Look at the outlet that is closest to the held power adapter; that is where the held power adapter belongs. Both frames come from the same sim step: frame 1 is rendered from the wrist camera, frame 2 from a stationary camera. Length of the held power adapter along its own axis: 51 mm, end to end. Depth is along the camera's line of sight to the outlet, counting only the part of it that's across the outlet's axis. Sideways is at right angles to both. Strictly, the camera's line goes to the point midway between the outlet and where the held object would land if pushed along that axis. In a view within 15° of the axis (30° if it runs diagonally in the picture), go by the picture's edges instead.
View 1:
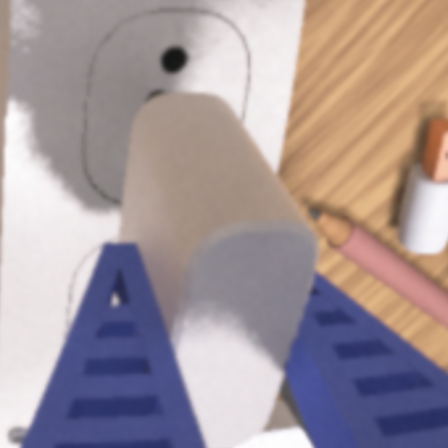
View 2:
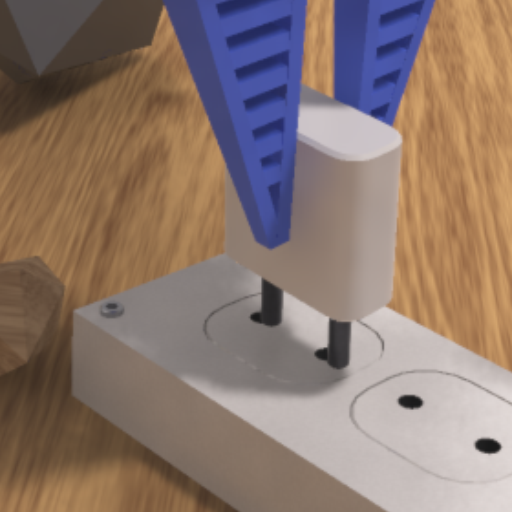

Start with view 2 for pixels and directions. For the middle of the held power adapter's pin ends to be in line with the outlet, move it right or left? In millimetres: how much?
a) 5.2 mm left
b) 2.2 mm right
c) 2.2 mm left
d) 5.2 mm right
c

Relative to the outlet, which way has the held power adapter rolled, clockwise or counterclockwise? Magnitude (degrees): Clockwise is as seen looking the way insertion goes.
0°

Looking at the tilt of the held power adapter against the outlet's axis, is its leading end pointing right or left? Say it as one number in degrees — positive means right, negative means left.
2

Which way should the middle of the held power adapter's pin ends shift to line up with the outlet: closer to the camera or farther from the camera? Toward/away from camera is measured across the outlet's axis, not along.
Farther

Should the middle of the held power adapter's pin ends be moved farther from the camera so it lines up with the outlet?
Yes

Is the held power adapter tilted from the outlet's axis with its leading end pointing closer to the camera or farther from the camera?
Farther

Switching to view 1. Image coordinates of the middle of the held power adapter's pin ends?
(151, 151)

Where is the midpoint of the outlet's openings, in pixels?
(168, 112)

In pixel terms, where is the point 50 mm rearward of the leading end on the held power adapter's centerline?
(231, 349)

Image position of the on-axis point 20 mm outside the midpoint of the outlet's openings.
(209, 164)

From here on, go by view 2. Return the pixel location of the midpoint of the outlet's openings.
(293, 335)

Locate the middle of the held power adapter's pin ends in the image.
(304, 342)

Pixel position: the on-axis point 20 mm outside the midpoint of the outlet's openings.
(299, 246)

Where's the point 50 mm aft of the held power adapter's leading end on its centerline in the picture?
(311, 118)

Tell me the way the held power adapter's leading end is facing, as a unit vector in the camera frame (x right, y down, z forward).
[-0.06, 0.91, 0.40]

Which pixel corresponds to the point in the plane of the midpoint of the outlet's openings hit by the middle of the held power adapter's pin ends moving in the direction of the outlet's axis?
(303, 352)

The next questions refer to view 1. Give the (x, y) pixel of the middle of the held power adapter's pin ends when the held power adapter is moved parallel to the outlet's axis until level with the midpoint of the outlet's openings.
(147, 145)
